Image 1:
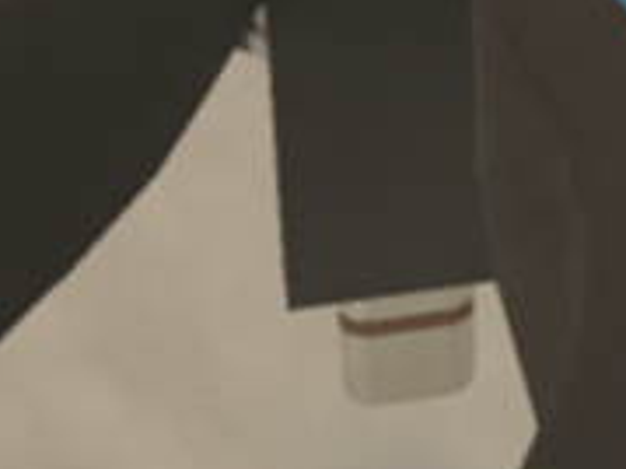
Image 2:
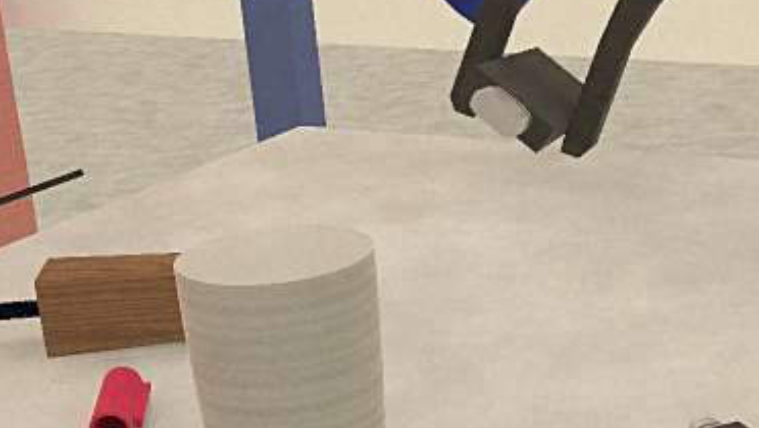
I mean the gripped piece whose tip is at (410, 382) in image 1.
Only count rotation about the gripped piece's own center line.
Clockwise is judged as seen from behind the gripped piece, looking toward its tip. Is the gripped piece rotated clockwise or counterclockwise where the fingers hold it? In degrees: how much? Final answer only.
18 degrees counterclockwise
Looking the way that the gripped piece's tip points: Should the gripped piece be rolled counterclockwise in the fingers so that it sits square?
No
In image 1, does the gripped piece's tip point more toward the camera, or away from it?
Away
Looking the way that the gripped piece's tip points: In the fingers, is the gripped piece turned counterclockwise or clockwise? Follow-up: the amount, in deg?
18 degrees counterclockwise
